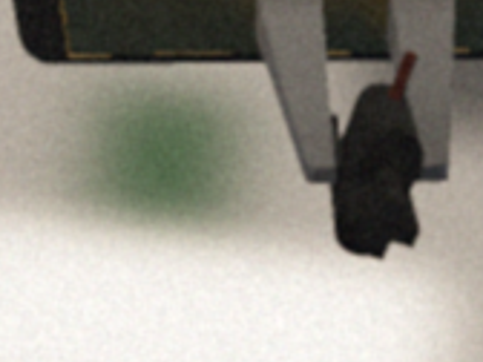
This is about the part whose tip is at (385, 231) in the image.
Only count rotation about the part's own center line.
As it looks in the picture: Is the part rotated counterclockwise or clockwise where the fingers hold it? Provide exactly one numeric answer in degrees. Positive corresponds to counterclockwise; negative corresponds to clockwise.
-19
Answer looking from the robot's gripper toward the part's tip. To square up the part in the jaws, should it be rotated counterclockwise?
No
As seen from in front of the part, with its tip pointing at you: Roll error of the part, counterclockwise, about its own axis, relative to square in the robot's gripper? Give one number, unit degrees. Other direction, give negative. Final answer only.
-19
